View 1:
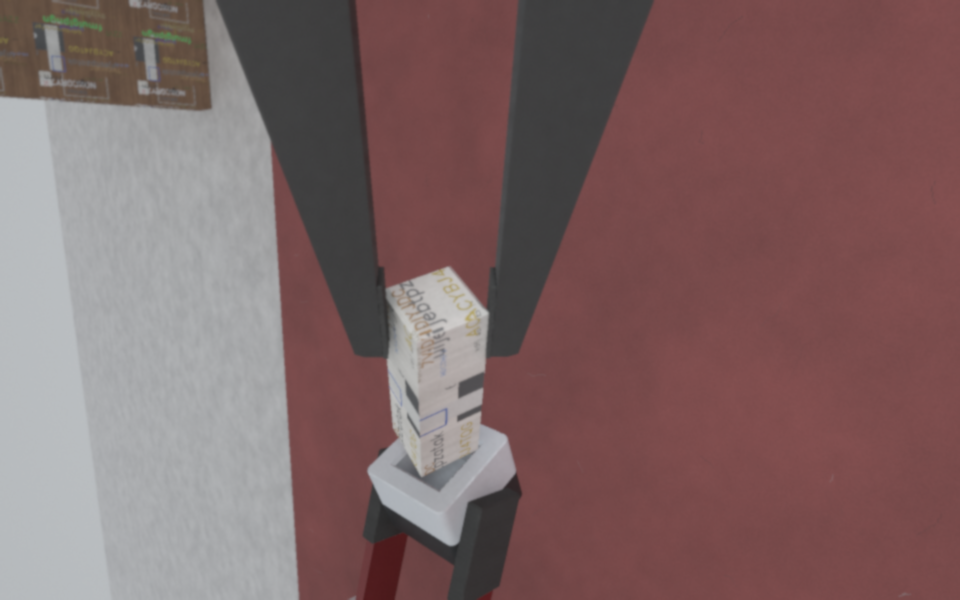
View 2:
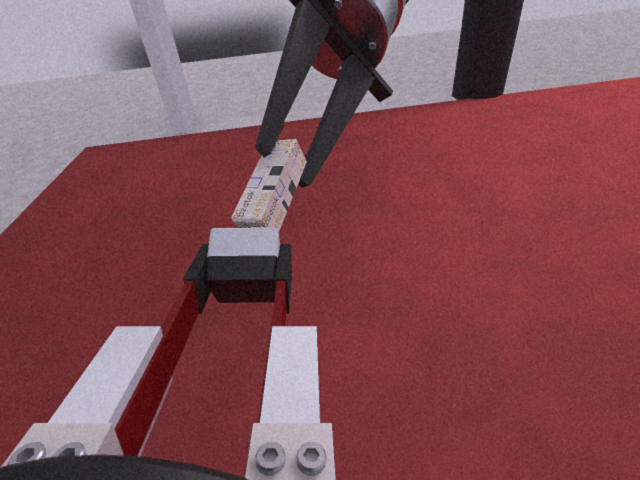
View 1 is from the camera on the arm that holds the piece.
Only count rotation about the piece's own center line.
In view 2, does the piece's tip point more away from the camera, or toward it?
Toward

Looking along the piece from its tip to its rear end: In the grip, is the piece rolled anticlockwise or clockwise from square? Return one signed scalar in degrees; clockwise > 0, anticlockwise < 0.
28

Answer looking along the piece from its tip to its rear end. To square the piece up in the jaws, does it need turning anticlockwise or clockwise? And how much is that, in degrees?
28° anticlockwise

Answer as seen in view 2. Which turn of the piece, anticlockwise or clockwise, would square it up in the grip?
Anticlockwise
